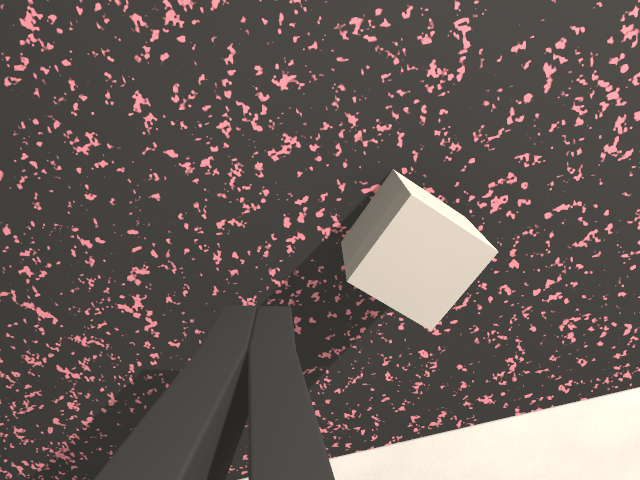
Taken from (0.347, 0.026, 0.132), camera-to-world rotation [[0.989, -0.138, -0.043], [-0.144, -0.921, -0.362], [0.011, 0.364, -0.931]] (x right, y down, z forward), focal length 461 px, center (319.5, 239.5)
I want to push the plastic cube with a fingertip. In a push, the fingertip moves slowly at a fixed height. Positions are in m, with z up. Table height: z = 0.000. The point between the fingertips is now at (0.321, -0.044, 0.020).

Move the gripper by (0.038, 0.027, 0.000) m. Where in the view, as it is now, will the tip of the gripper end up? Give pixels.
(383, 228)

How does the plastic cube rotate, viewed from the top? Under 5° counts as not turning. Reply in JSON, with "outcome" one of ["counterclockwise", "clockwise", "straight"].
{"outcome": "clockwise"}

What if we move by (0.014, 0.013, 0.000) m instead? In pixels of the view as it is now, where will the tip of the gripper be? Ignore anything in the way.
(300, 290)

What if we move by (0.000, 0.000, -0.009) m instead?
(261, 320)
